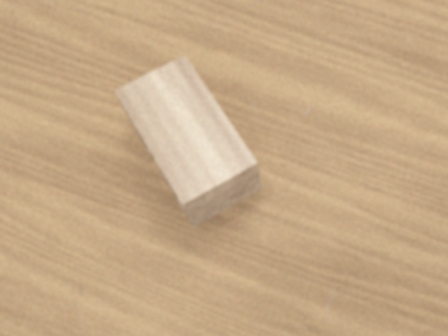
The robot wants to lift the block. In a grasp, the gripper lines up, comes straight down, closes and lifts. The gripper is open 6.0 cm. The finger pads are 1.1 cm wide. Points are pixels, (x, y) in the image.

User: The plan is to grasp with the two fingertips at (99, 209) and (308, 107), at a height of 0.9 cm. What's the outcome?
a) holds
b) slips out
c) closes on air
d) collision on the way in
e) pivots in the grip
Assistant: a
